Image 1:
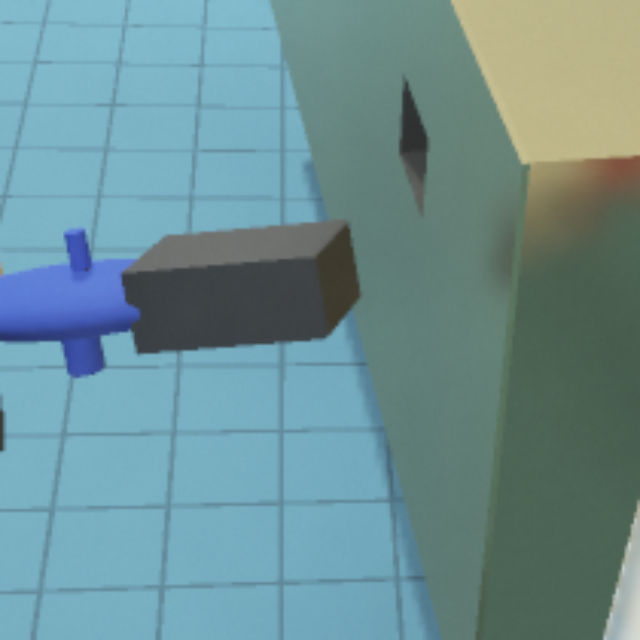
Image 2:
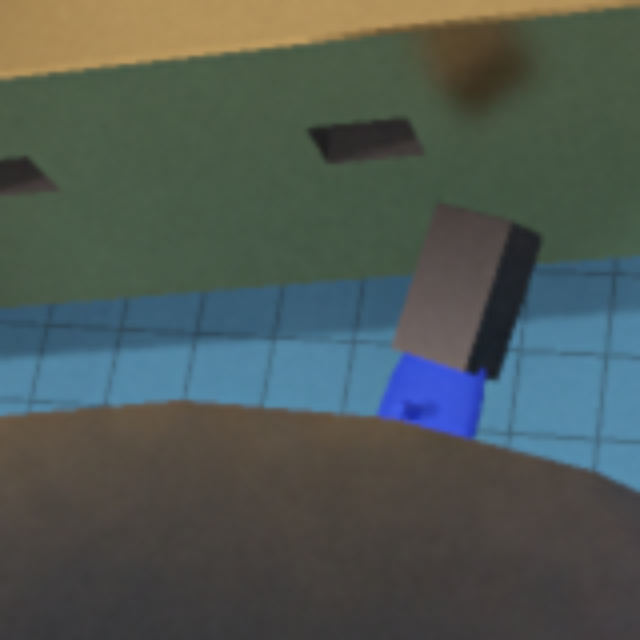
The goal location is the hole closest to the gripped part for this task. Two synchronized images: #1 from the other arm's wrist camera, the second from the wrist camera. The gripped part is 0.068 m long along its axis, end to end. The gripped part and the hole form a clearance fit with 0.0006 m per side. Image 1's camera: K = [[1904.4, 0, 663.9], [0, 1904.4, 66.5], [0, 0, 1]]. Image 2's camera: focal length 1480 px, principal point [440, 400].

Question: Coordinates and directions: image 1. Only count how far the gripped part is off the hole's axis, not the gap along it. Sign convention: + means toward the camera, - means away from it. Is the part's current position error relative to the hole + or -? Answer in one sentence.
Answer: The error is +.
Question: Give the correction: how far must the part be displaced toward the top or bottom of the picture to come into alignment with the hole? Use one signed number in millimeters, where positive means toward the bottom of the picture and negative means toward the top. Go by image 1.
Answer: -12.2 mm
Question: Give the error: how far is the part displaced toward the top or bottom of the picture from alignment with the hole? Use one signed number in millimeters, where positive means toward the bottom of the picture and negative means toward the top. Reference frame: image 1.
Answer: +12.2 mm
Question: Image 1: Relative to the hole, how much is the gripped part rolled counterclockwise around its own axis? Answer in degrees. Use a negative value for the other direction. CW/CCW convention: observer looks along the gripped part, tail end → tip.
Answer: 18
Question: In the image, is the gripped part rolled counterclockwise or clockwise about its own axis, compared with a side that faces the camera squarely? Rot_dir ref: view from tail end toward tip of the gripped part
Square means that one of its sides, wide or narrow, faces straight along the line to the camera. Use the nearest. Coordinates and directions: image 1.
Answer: Clockwise
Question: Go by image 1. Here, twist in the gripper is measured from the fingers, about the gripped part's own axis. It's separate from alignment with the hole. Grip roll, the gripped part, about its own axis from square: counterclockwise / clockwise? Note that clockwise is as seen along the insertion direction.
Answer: Counterclockwise
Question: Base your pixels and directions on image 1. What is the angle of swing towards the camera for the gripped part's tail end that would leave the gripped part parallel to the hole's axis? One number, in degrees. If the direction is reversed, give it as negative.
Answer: 27
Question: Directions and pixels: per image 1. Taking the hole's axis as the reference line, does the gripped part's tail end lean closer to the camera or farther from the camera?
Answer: Farther
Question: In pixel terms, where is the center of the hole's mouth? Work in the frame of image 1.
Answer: [413, 146]
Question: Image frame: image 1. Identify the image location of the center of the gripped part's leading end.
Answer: [339, 277]
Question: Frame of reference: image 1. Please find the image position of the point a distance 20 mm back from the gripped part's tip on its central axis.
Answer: [138, 294]
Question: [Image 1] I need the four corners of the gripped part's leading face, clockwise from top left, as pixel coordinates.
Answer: [348, 221], [361, 296], [329, 336], [315, 257]
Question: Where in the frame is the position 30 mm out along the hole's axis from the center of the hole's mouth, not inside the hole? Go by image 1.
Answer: [102, 164]
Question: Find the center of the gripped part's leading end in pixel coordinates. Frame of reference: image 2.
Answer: [490, 218]
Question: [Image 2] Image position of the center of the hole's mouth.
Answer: [366, 141]
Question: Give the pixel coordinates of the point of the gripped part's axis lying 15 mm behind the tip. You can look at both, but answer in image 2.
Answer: [453, 336]
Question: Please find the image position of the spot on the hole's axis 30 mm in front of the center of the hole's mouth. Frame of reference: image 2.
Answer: [361, 371]
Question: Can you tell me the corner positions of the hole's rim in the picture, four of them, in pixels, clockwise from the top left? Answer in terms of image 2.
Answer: [307, 128], [407, 118], [423, 154], [328, 163]
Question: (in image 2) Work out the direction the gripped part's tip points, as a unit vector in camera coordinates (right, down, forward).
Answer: [0.30, -0.95, -0.04]
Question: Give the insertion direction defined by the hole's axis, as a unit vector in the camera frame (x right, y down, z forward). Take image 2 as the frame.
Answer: [0.00, -0.95, 0.32]
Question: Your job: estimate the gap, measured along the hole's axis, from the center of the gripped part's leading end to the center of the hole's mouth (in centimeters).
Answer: 0.95
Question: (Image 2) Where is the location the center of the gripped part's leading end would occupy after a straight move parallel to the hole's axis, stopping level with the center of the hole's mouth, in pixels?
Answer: [490, 148]
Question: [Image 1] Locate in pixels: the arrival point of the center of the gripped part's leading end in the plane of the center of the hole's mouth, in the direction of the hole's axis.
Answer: [438, 269]
